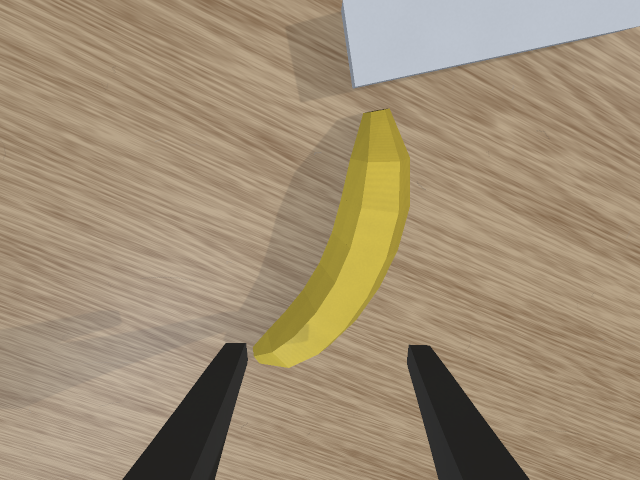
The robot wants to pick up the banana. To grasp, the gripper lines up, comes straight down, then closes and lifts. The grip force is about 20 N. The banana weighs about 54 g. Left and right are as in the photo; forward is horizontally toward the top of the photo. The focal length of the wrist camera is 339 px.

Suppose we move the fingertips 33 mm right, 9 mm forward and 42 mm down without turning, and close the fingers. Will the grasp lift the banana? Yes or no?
No
